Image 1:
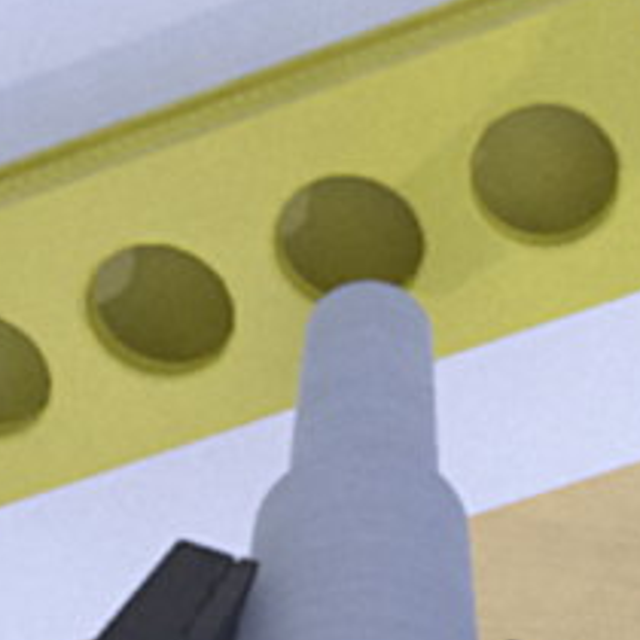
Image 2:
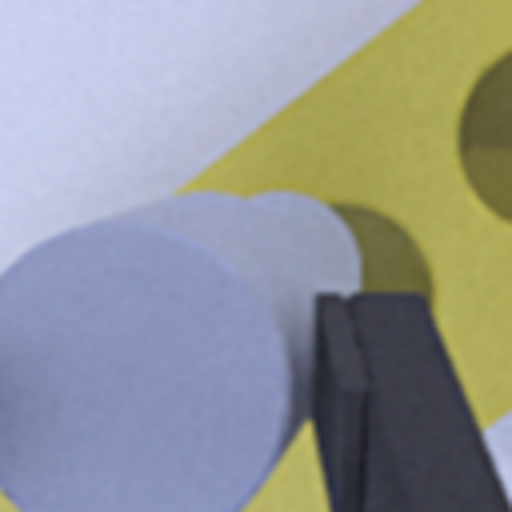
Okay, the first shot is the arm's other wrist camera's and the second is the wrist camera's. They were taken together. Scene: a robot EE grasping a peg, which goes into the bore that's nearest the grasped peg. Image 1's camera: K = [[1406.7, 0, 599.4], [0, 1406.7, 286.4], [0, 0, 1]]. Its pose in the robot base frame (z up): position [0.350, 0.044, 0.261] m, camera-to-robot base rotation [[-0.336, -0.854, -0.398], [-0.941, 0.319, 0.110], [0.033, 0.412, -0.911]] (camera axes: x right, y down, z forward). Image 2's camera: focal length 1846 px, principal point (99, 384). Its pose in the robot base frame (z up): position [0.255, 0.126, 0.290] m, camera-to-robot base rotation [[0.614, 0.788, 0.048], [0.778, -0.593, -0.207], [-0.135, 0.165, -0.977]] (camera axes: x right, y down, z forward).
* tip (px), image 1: (368, 338)
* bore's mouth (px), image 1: (348, 247)
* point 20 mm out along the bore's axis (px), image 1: (331, 298)
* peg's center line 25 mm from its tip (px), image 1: (366, 423)
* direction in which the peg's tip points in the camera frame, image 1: [-0.13, -0.44, 0.89]
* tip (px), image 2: (280, 272)
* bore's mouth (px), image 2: (339, 299)
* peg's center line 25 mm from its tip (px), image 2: (248, 296)
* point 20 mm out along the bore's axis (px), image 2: (338, 318)
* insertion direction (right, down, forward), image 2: [0.13, -0.16, 0.98]
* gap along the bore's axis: 19 mm
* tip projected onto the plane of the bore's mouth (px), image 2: (286, 257)
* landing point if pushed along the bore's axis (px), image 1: (382, 288)
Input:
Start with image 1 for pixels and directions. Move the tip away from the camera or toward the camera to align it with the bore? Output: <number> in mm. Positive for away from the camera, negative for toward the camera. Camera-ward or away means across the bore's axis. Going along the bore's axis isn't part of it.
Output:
-5
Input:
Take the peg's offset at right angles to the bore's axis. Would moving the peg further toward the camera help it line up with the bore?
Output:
Yes
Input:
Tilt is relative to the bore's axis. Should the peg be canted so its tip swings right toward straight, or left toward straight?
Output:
Right
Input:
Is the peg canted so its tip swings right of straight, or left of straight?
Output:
Left
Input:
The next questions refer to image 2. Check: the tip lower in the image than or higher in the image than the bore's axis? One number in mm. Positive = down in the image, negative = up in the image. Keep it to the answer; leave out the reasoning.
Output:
-5
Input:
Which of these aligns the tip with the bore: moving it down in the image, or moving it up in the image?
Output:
down
